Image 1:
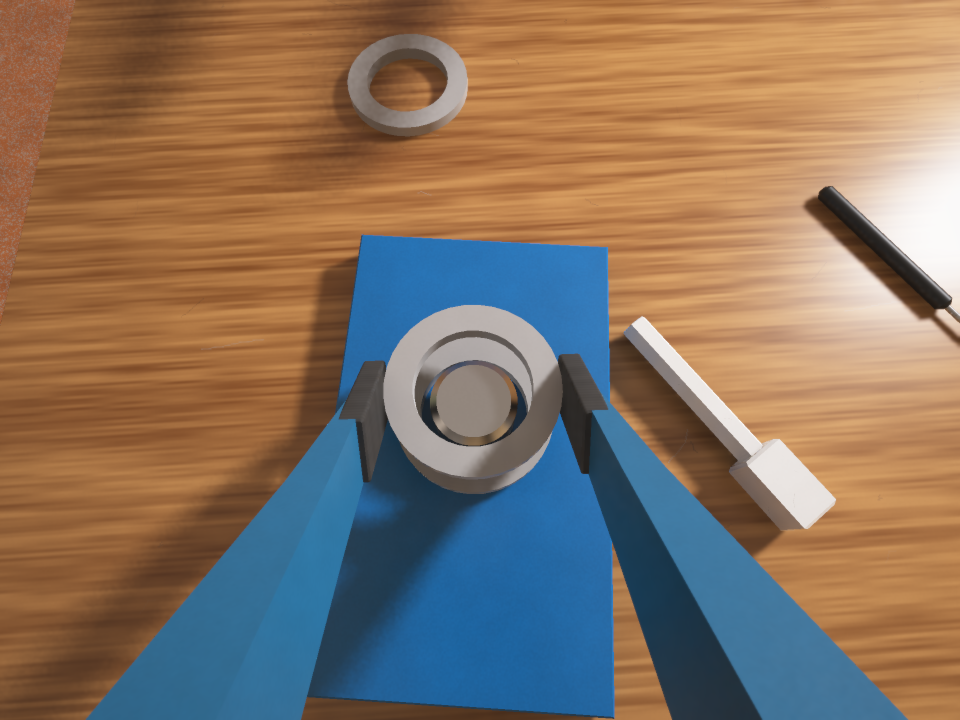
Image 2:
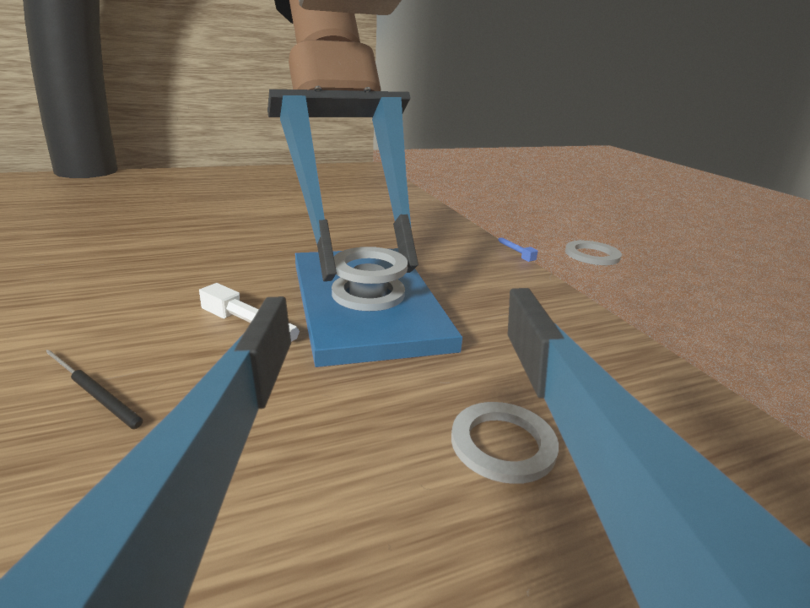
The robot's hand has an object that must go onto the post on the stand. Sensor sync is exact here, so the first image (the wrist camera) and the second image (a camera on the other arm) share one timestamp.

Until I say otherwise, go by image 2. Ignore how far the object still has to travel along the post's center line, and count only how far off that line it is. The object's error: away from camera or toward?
Toward the camera.

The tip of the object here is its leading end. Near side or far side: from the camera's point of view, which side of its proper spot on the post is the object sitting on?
Near side

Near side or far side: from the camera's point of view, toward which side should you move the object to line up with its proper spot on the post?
Far side

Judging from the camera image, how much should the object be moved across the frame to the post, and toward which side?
0.6 mm toward the left
